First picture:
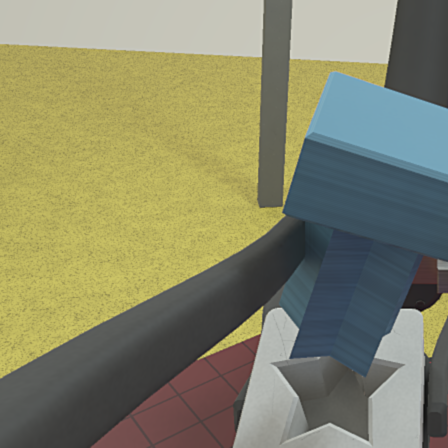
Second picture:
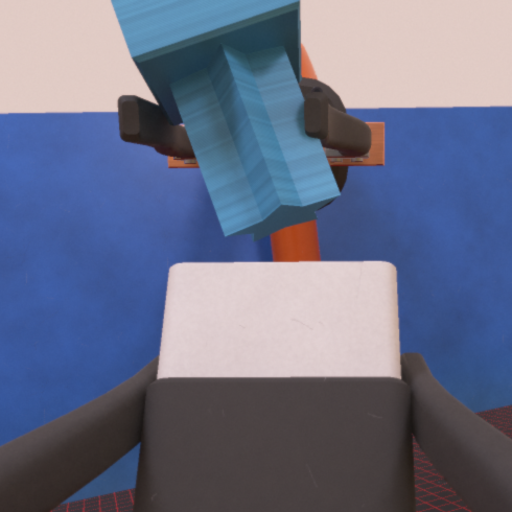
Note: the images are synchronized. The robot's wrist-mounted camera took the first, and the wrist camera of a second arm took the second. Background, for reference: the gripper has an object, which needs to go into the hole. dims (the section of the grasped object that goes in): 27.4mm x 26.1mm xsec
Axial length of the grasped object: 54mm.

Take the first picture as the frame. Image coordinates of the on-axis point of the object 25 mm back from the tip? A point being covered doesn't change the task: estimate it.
[366, 244]
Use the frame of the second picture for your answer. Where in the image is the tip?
[283, 220]
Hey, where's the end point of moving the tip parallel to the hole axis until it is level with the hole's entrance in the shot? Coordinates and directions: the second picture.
[281, 303]
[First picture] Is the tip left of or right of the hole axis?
Right
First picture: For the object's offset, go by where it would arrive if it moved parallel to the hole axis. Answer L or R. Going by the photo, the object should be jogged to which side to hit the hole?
L
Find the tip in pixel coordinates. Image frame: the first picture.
[333, 331]
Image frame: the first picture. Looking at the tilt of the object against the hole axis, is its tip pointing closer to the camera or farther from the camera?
Closer
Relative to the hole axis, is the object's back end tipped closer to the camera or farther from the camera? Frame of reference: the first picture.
Farther
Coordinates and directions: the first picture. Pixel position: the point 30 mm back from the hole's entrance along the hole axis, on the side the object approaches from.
[318, 317]
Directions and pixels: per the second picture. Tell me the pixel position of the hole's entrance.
[290, 307]
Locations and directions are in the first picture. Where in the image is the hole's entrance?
[334, 384]
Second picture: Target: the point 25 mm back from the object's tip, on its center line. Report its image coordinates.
[246, 121]
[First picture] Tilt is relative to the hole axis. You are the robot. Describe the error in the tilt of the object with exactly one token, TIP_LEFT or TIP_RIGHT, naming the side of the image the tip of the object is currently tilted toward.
TIP_LEFT
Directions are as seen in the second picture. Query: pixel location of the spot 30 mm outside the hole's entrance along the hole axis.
[293, 191]
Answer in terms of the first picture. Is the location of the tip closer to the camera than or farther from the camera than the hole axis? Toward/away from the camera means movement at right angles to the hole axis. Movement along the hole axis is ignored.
Farther
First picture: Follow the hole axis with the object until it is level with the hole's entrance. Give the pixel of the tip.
[343, 376]
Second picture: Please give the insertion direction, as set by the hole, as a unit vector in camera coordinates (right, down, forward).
[0.00, 0.92, -0.39]
